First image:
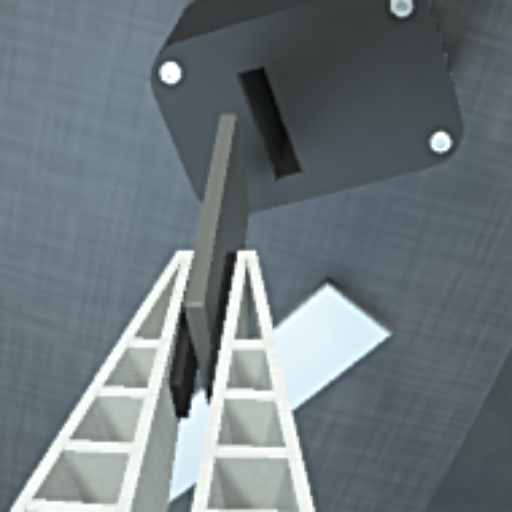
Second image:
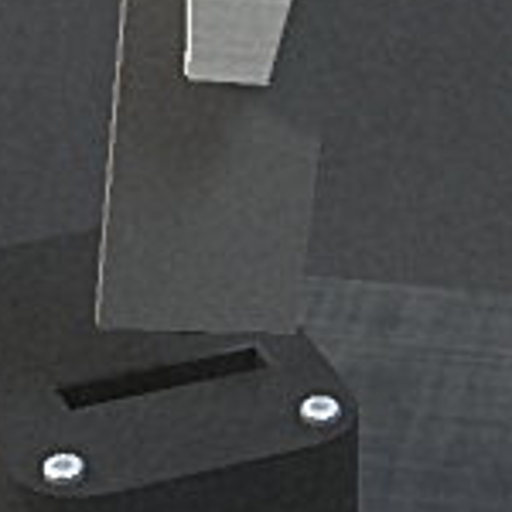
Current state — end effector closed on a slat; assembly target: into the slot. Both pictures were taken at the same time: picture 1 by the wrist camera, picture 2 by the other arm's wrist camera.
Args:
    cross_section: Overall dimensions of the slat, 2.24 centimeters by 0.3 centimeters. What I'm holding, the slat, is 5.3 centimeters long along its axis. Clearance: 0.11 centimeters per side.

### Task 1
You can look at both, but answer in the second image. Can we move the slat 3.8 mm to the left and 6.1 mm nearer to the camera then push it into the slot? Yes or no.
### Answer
No. That move goes the wrong way. Tilt the slat's rear end 7.4° to the left, pivoting on its leading end. Turn it 13.3° anticlockwise, as seen from its rear end. Move the slat 3.8 mm to the left and 6.1 mm further from the camera. Then slide it straight in.
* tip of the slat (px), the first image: (235, 162)
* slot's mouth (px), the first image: (270, 125)
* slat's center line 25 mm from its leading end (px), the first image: (223, 241)
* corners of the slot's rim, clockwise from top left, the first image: (238, 75), (263, 68), (301, 173), (277, 179)
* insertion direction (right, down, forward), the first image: [0.06, -0.45, 0.89]
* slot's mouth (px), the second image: (164, 374)
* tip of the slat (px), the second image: (195, 326)
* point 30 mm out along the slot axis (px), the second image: (153, 142)
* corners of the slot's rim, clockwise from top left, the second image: (56, 385), (255, 343), (271, 363), (70, 407)
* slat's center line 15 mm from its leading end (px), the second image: (208, 207)
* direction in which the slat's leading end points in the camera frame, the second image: [-0.14, 0.87, 0.48]
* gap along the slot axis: 9.8 mm
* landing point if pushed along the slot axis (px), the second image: (198, 400)
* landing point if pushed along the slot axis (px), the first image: (241, 140)
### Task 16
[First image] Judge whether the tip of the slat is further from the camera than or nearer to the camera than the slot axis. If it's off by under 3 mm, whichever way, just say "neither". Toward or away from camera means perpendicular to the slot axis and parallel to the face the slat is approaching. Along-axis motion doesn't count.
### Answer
further
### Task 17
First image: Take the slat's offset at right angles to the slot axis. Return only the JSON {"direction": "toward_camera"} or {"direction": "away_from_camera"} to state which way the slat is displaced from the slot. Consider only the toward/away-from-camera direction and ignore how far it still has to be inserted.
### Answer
{"direction": "away_from_camera"}
